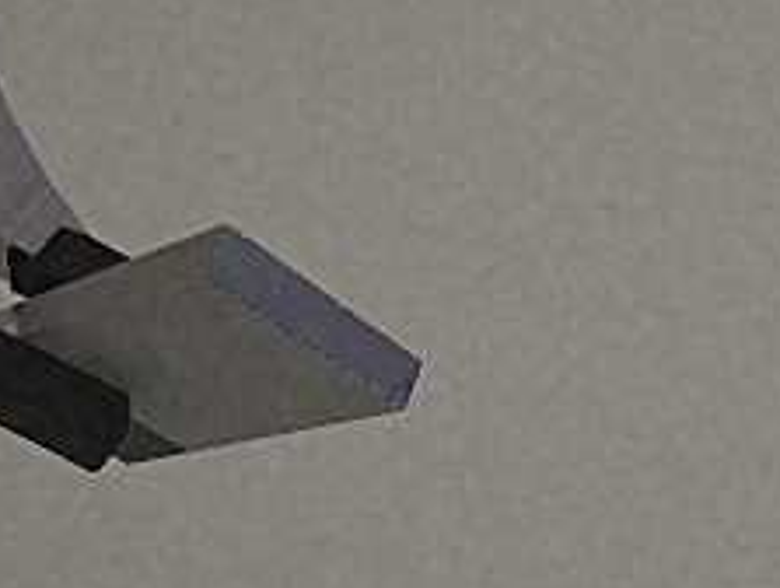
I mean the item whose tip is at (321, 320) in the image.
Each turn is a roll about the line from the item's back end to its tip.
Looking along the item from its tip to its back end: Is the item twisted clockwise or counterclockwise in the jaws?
counterclockwise
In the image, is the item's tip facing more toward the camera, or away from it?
toward
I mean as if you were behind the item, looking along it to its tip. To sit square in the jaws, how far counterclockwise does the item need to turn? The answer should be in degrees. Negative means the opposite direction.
9
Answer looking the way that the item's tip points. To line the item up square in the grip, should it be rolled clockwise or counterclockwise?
counterclockwise
